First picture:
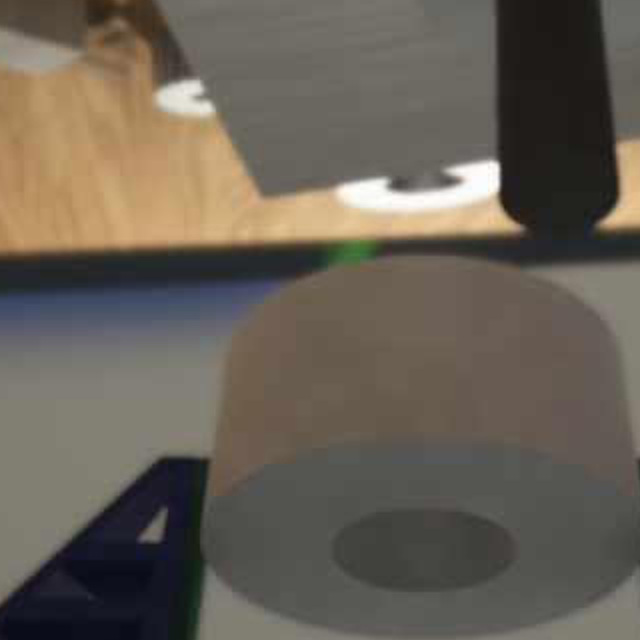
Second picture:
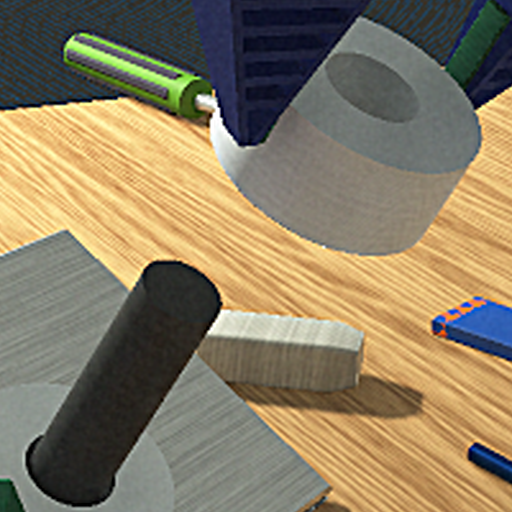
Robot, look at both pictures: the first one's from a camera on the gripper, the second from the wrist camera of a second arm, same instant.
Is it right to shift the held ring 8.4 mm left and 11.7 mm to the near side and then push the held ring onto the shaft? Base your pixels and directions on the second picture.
Yes. It's already straight, so go ahead.
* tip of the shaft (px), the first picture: [559, 194]
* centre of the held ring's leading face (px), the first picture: [424, 380]
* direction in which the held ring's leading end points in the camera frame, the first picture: [0.00, -0.74, 0.68]
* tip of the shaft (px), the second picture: [182, 290]
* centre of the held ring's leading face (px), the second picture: [321, 170]
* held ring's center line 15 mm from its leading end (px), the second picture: [364, 100]
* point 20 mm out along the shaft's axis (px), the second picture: [238, 201]
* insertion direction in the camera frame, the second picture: [-0.51, 0.74, 0.44]
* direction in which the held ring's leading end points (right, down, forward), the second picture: [-0.49, 0.74, 0.47]
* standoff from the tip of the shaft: 25.8 mm
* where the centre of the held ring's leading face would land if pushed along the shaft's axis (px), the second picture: [249, 281]
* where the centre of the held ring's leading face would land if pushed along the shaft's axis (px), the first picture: [432, 189]

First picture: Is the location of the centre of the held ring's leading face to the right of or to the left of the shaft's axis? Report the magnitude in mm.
left, 14.3 mm
